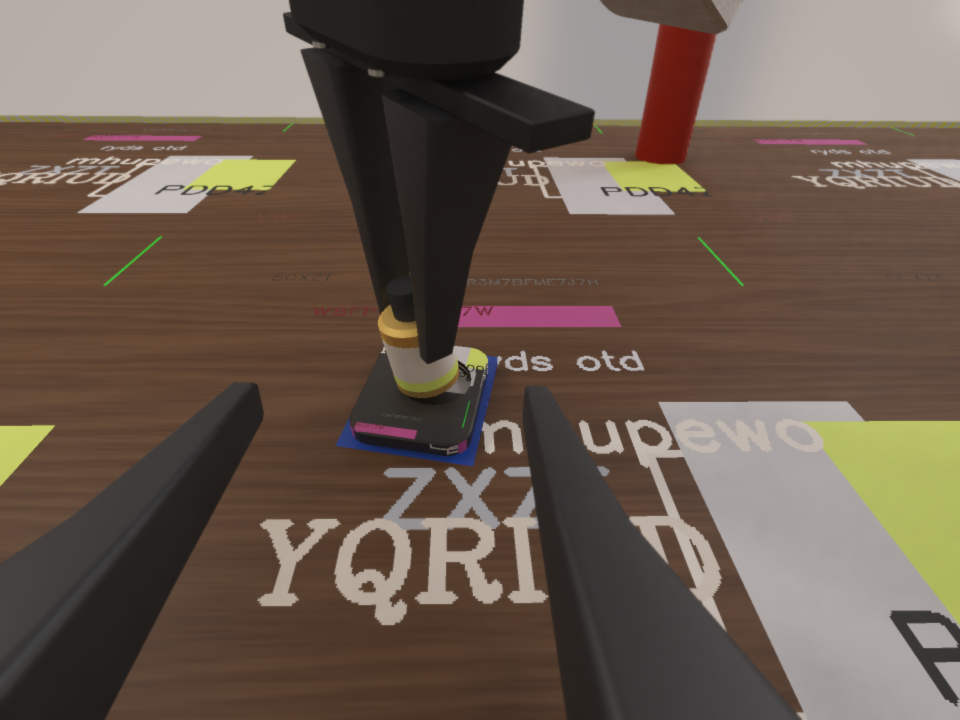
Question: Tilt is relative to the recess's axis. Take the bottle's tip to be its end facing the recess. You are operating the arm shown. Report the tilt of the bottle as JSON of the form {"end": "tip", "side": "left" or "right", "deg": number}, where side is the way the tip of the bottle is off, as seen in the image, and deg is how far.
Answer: {"end": "tip", "side": "right", "deg": 8}
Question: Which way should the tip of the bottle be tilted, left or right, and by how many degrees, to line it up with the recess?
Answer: Left, 8 degrees
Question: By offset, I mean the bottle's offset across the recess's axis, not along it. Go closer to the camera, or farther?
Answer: Farther.
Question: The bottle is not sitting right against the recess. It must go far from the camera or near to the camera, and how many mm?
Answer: Far from the camera, by 1 mm.
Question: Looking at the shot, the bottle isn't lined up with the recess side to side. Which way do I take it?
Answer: Right
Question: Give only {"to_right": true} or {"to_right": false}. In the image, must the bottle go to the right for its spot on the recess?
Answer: {"to_right": true}
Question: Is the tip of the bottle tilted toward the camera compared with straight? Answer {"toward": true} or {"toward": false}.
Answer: {"toward": true}
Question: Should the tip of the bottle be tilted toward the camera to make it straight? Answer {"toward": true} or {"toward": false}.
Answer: {"toward": false}
